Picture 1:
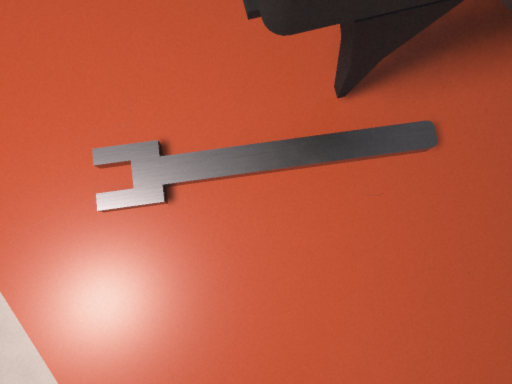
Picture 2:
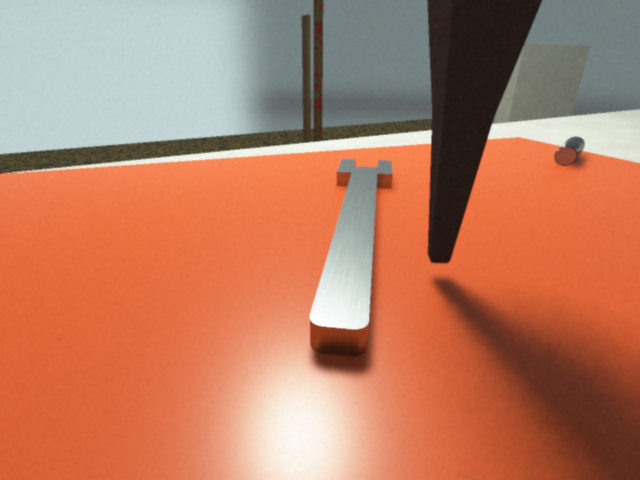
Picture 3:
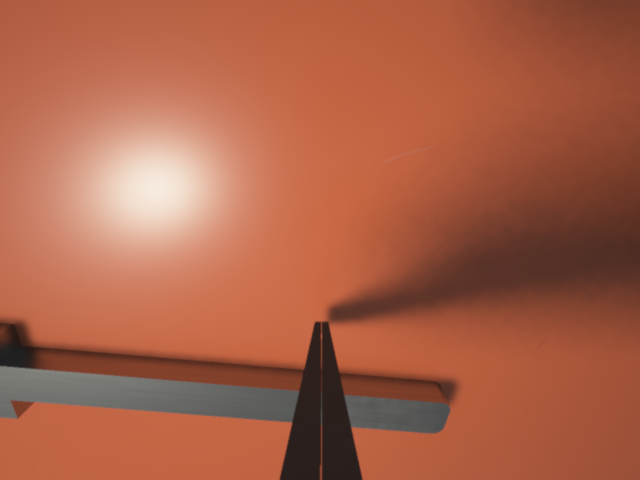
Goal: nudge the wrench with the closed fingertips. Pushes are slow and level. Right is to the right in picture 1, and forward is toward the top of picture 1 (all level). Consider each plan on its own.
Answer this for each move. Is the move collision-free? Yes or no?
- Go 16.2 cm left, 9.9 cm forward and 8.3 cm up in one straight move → Yes
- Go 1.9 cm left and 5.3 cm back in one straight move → No
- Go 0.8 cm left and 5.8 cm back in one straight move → No
